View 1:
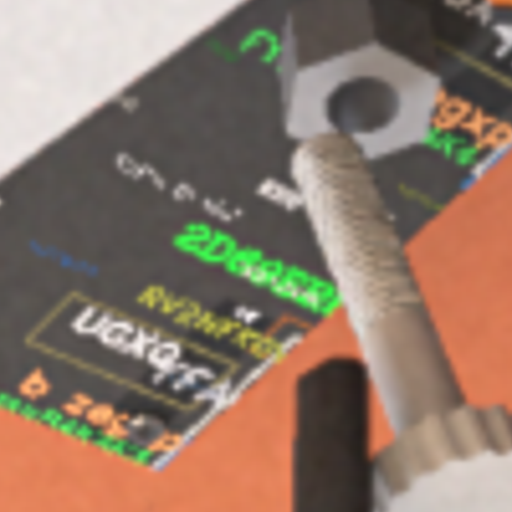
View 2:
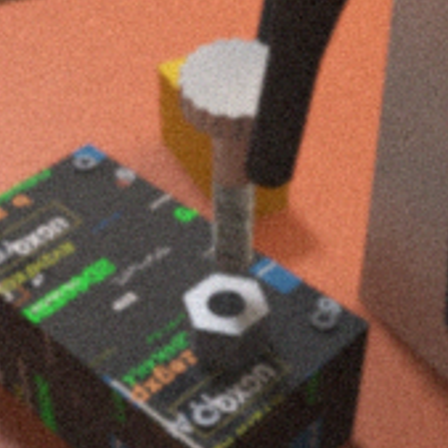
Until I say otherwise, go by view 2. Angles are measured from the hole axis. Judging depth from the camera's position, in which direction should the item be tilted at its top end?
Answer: Away from the camera's position

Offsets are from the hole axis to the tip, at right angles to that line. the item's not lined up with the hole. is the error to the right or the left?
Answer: to the right

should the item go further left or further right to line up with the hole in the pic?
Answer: further left

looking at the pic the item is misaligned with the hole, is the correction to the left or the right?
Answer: to the left

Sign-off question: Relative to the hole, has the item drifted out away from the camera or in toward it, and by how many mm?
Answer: Out away from the camera, 3 mm

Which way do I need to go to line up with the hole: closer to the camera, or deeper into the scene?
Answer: Closer to the camera.

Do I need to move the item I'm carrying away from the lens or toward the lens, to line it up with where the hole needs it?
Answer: I need to move it toward the lens.
